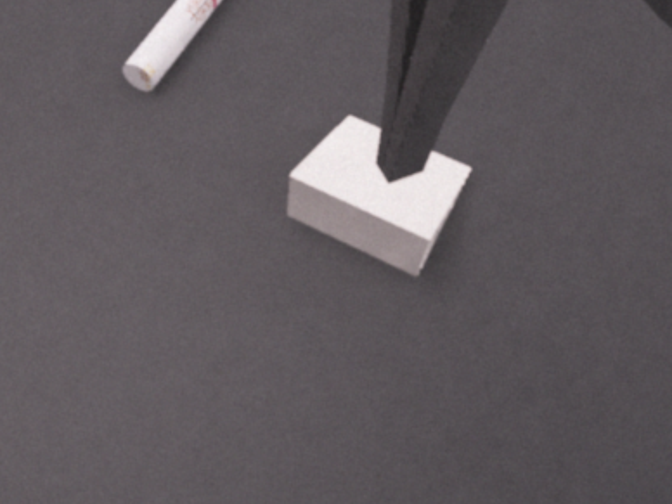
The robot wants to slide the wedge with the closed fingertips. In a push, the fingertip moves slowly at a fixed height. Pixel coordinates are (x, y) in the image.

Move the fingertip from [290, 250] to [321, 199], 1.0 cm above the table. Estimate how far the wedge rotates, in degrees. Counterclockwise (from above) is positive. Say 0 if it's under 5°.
-18
